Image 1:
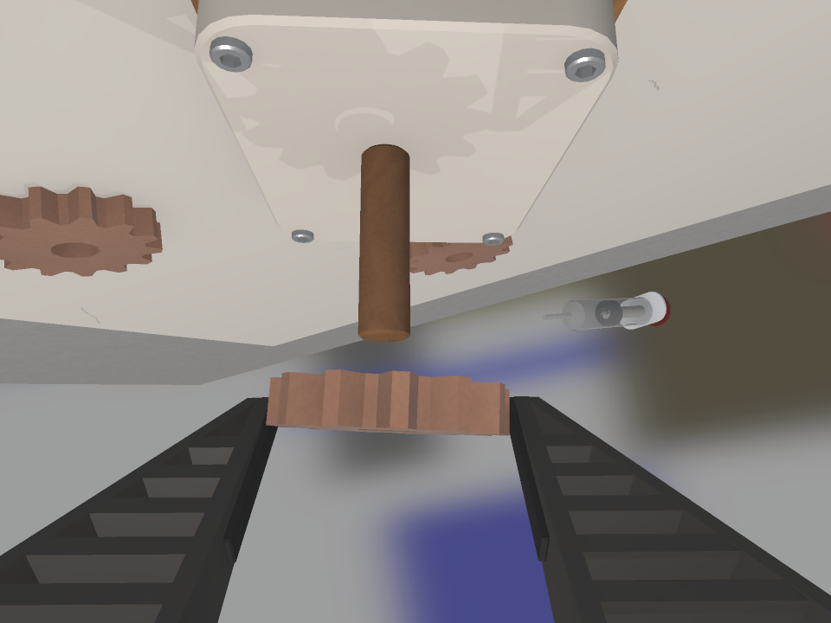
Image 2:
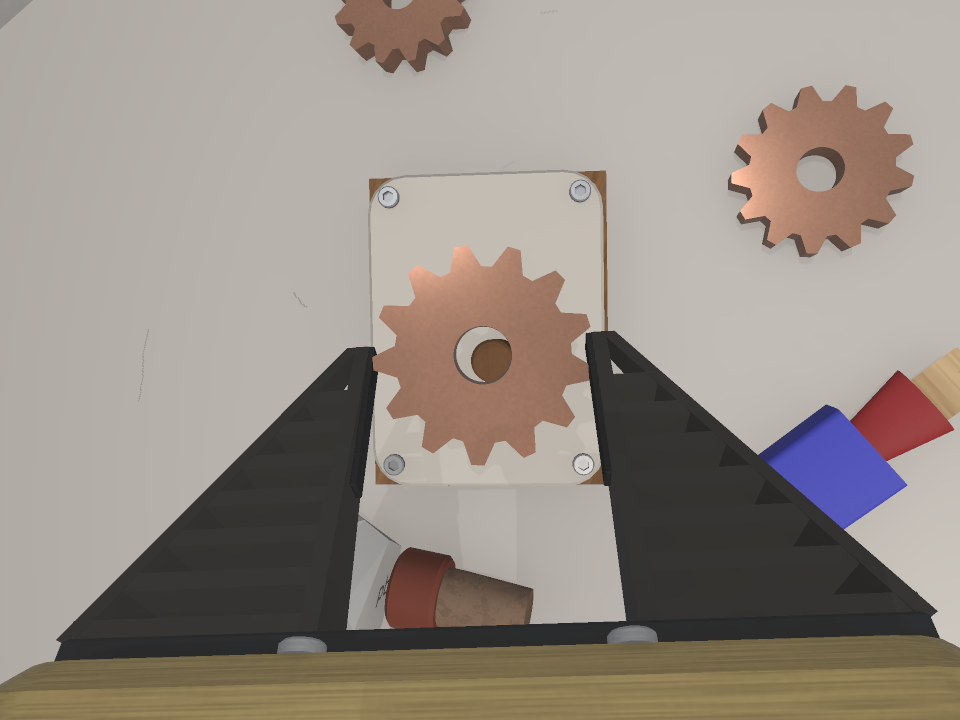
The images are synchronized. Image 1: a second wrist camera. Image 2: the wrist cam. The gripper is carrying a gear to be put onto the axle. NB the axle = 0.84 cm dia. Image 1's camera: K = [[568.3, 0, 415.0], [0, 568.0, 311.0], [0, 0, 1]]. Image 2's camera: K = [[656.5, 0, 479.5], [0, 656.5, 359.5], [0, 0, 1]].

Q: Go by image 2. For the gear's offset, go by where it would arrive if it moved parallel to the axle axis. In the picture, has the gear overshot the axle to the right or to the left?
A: It has overshot to the left.

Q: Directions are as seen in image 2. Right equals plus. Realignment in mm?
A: 1.2 mm

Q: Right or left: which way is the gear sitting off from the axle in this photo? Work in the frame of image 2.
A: left

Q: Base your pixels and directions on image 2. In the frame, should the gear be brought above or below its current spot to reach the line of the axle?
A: Below

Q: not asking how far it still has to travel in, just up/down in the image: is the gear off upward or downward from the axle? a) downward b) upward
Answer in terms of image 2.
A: b

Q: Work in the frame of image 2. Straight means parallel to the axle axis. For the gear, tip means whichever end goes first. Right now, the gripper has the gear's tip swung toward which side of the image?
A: Left
